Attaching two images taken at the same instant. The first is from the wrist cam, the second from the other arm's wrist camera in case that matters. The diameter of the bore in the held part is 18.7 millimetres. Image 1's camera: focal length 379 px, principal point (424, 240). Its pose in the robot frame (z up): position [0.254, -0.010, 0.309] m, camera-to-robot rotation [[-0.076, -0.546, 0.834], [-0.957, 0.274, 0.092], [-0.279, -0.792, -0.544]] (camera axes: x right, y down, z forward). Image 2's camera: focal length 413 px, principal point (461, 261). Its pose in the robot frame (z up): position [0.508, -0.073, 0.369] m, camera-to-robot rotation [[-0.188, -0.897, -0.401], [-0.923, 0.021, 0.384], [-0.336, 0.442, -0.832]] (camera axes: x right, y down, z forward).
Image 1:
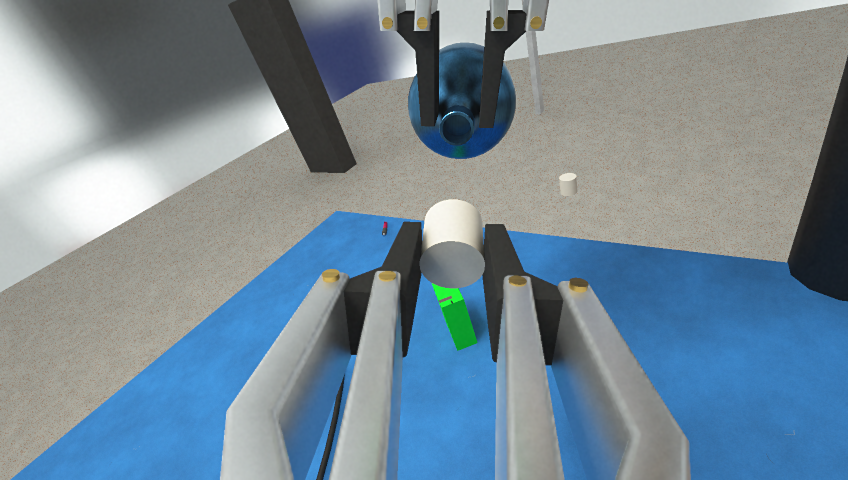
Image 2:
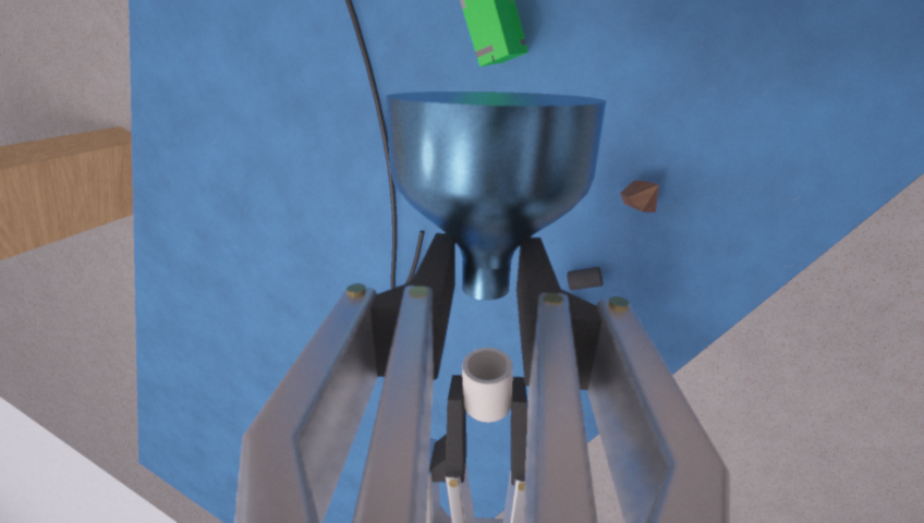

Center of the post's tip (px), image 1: (456, 129)
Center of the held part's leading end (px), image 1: (453, 222)
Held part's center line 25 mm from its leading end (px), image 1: (452, 265)
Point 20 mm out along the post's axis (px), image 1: (453, 142)
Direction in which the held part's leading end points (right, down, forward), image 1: [0.08, -0.64, 0.76]
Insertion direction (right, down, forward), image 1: [0.13, -0.54, 0.83]
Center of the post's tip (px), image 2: (485, 288)
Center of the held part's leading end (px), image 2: (487, 364)
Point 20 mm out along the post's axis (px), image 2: (483, 334)
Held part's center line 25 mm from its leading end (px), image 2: (487, 401)
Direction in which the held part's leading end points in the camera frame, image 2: [-0.04, -0.85, -0.52]
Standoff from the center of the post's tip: 0.0521 m
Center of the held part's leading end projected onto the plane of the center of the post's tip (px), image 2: (492, 262)
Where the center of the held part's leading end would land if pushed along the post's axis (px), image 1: (459, 172)
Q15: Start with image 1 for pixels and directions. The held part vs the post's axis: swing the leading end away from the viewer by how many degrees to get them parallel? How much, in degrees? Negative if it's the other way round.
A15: 6
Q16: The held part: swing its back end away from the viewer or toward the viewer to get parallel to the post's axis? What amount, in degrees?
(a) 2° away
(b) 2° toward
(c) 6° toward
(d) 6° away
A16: c
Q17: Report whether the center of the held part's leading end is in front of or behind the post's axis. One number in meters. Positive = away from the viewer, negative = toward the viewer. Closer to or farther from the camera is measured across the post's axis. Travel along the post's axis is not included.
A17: 0.0220
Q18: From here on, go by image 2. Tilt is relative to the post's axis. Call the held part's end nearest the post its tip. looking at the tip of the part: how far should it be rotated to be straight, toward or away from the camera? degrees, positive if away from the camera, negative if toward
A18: +7°
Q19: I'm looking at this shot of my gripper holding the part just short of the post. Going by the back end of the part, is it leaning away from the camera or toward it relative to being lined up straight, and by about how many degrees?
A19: Away from the camera, 7°
